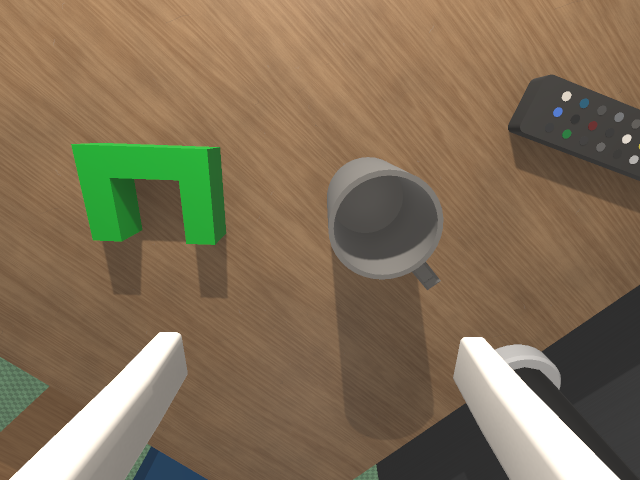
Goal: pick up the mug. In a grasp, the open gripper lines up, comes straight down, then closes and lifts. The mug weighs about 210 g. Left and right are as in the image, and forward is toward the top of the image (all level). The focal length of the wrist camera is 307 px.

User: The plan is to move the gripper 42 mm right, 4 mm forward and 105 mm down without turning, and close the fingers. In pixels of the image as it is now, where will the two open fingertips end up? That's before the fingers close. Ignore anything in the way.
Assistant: (319, 237) and (456, 239)

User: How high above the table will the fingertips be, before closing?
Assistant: 97 mm

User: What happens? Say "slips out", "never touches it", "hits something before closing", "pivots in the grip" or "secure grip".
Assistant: never touches it

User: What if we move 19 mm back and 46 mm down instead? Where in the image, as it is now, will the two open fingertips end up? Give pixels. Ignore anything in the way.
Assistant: (230, 322) and (412, 325)

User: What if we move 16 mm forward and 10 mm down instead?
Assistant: (190, 295) and (451, 299)

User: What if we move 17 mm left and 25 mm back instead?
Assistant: (148, 412) and (398, 416)

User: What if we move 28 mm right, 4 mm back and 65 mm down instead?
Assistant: (290, 276) and (457, 278)
